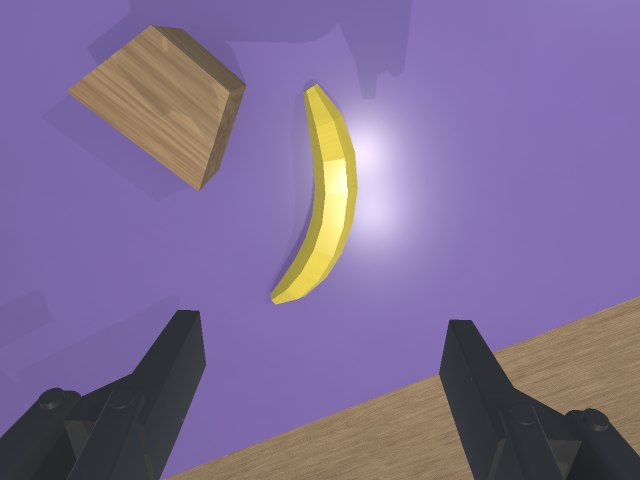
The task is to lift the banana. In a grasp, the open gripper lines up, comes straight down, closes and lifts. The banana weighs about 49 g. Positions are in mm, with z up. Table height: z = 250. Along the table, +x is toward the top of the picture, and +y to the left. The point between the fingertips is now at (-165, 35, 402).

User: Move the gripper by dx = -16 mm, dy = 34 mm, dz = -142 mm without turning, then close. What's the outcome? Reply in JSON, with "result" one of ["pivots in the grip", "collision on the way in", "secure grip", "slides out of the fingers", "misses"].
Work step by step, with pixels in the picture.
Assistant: Open fingertips: (217, 214) and (331, 218)
Their height above the table: 10 mm
Way in: a finger hits the banana at (342, 226).
Answer: {"result": "collision on the way in"}
